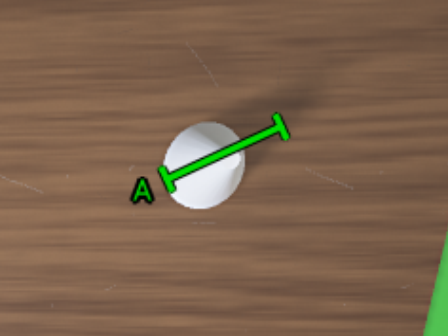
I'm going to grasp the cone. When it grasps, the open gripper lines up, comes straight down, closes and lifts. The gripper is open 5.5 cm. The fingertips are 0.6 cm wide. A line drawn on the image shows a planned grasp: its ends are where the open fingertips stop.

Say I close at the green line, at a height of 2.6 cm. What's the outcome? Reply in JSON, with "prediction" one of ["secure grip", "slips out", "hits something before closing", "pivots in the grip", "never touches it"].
{"prediction": "secure grip"}
